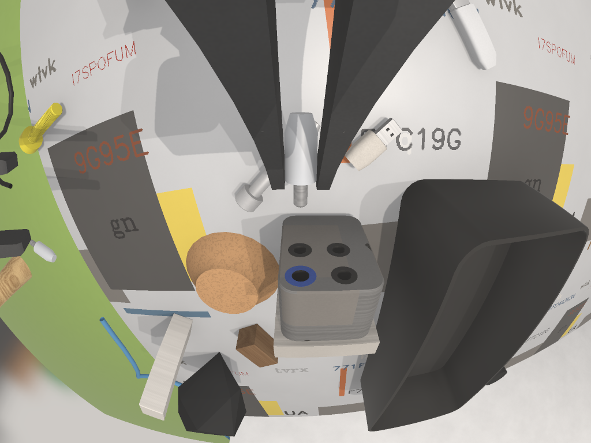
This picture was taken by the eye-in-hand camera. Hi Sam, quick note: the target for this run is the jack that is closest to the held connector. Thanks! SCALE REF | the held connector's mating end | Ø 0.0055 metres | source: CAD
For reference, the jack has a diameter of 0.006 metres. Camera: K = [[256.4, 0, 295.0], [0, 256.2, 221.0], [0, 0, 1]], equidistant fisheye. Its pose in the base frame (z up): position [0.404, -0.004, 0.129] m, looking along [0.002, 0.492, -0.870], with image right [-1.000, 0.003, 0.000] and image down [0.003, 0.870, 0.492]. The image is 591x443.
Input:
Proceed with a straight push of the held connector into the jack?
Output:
Yes. It's lined up and straight, so push it straight in.

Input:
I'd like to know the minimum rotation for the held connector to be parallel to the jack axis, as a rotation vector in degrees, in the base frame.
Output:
[0, 0, 0]

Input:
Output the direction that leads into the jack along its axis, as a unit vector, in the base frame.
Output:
[0.00, 1.00, 0.00]

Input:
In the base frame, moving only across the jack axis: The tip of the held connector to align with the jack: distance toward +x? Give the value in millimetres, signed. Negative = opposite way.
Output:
0.0

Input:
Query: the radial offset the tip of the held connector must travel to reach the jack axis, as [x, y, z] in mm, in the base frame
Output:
[0.0, 0.0, 0.0]

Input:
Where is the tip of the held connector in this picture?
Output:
(300, 205)

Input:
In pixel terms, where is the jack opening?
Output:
(299, 249)

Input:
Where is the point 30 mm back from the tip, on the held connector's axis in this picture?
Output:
(301, 130)

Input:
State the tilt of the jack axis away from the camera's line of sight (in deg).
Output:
54°

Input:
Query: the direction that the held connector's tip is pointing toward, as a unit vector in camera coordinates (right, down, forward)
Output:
[0.00, 0.87, 0.50]

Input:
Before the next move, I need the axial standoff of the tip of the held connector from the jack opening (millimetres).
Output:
21.9 mm

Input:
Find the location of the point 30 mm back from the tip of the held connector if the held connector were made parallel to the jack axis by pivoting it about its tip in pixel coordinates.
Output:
(300, 130)

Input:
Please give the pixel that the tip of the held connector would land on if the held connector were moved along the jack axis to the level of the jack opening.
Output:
(299, 249)

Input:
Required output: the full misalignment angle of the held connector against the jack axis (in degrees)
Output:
0°
